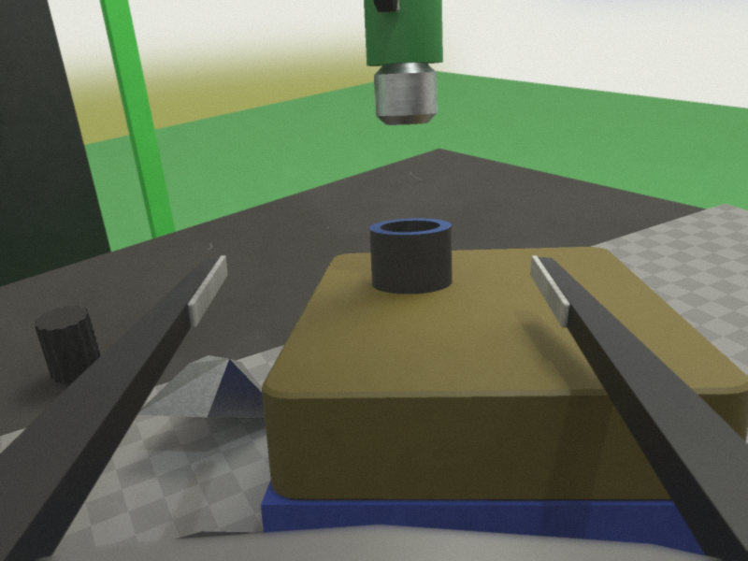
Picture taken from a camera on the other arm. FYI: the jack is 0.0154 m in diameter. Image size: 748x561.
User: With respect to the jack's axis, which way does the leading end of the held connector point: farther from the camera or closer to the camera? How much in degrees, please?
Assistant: 0°
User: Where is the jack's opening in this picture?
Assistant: (410, 226)
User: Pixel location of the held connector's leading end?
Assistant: (406, 123)
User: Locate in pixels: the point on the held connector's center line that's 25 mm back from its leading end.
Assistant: (403, 15)
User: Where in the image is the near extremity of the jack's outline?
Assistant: (410, 232)
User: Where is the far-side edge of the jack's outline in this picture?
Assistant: (409, 220)
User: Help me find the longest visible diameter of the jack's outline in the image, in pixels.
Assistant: 60 px
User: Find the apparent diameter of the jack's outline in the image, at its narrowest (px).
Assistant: 12 px
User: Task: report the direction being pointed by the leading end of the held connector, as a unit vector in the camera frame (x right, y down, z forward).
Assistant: [0.04, 0.96, 0.27]
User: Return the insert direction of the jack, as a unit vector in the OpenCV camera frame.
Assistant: [0.04, 0.96, 0.27]
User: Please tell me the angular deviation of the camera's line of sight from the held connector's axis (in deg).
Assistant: 87°
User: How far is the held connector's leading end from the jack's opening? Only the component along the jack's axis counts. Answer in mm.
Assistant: 25.7 mm
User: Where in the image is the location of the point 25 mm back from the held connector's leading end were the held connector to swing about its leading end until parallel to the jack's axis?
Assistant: (403, 15)
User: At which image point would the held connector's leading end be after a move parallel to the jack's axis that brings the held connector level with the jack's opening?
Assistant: (410, 226)
